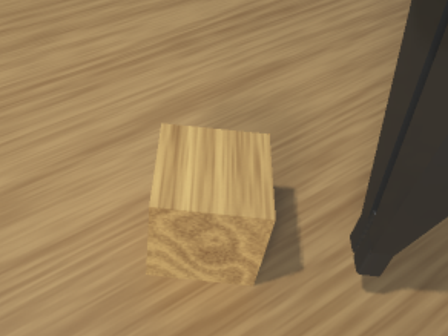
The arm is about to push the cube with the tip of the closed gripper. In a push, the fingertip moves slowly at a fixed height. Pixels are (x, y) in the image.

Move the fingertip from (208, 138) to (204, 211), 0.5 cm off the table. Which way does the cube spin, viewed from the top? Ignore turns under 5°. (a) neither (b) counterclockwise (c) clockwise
a

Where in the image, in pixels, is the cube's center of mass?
(207, 204)

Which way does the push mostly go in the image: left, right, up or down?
down
